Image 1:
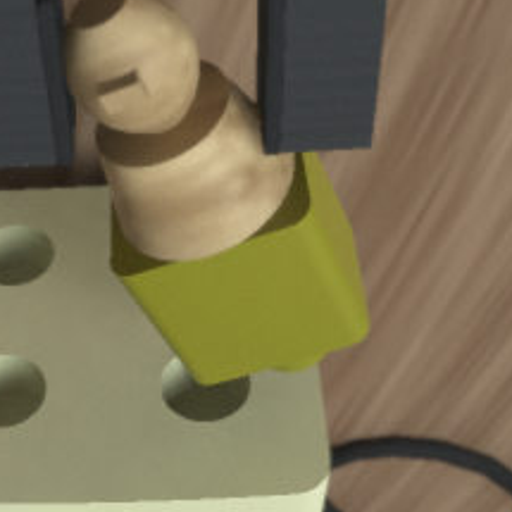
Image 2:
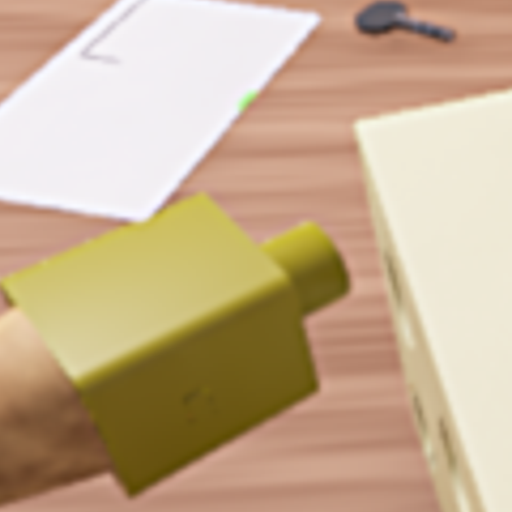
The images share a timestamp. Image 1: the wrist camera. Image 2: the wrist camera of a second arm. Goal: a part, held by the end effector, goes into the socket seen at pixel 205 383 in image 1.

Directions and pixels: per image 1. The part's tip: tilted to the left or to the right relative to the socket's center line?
right
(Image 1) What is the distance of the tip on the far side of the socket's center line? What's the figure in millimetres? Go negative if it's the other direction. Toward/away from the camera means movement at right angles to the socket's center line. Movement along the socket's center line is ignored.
3.6
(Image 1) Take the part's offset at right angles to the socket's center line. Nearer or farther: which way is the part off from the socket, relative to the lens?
Farther
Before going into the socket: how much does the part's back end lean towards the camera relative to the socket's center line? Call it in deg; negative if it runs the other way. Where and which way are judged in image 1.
3.6
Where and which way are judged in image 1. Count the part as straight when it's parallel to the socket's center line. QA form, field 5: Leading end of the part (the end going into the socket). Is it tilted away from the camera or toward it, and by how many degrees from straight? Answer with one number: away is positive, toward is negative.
3.6°
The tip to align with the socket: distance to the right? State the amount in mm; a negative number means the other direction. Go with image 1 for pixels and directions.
-13.2
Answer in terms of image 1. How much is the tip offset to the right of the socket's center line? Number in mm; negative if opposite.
13.2
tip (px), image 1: (296, 339)
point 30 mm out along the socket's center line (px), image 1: (204, 252)
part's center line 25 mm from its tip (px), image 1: (237, 238)
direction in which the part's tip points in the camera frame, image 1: [0.47, 0.67, 0.58]
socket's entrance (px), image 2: (398, 298)
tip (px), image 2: (329, 258)
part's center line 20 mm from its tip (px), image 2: (193, 326)
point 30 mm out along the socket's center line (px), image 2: (159, 359)
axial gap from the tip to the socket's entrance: 7.2 mm
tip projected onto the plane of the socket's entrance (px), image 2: (380, 246)
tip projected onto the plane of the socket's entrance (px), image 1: (293, 367)
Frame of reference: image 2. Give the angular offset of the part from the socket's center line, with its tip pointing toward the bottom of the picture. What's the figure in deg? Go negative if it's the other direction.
-13.6
